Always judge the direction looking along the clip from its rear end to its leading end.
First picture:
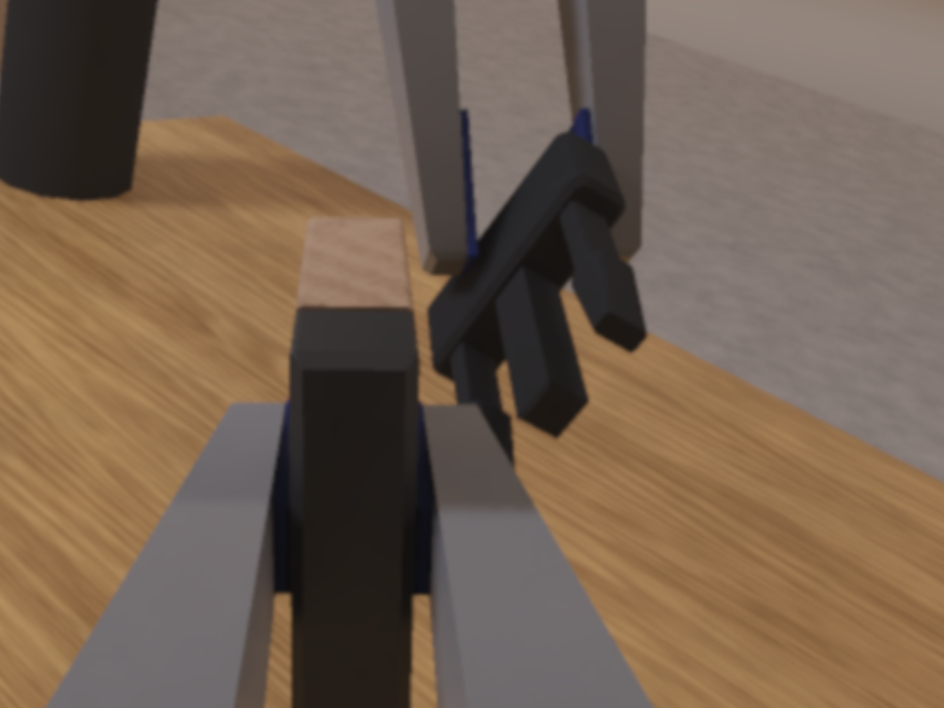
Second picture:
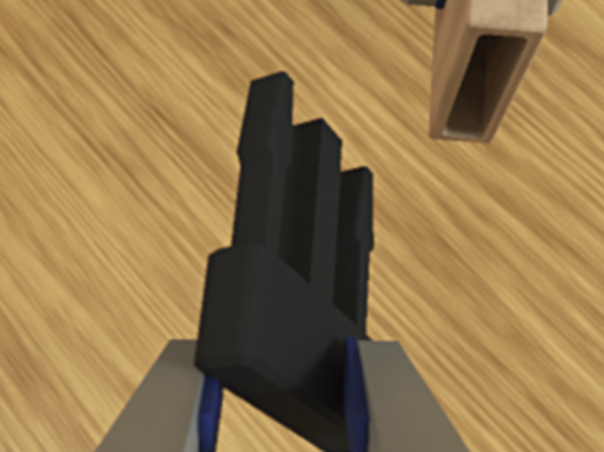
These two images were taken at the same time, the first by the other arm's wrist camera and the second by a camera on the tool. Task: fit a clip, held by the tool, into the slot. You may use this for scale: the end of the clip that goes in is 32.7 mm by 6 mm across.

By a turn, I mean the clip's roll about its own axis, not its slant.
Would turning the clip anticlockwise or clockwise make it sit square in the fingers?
Clockwise
